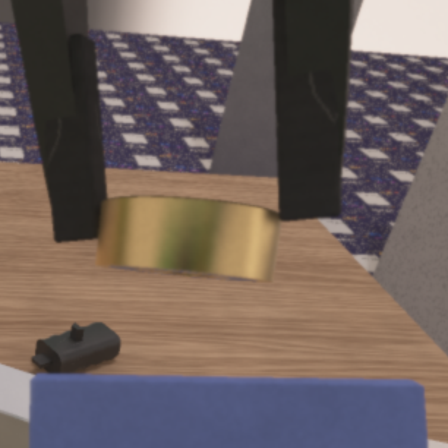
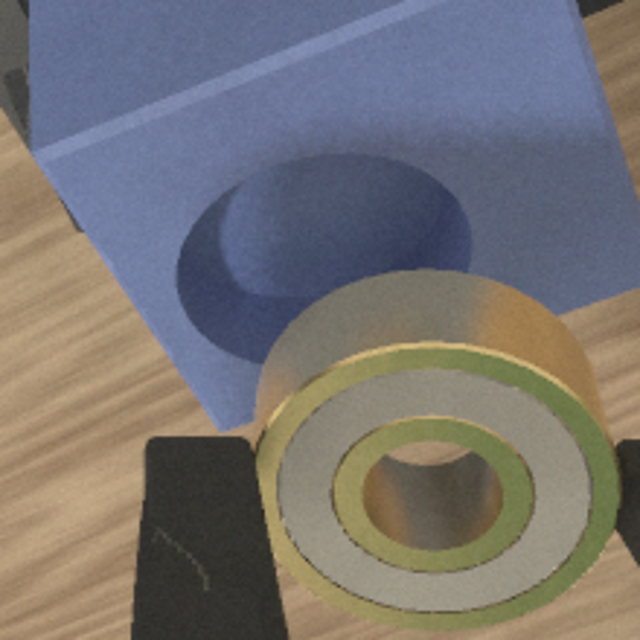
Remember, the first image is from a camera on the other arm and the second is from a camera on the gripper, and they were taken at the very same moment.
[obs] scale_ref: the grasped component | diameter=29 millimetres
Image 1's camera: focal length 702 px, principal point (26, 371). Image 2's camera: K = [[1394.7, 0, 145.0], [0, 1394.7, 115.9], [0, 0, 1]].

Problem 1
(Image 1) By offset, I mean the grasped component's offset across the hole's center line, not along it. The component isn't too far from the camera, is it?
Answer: No, it isn't.
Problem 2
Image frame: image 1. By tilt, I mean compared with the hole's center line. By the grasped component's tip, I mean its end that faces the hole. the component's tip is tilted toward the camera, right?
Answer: no
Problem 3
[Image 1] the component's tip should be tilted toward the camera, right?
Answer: yes
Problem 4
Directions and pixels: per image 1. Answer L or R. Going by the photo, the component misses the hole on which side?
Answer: L
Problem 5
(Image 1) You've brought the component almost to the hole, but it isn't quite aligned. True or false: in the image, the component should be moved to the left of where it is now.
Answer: False
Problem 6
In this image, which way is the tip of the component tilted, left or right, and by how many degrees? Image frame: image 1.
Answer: Left, 9 degrees
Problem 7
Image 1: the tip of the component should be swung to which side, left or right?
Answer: right
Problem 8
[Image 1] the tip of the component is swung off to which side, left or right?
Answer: left
